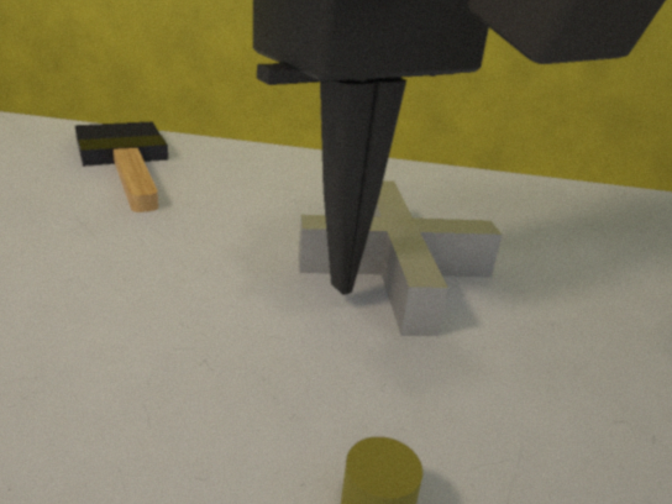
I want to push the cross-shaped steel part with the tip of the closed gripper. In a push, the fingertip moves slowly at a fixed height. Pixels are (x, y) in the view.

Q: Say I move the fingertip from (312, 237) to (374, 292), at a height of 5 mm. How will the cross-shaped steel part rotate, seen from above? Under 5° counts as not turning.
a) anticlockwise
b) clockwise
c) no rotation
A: a
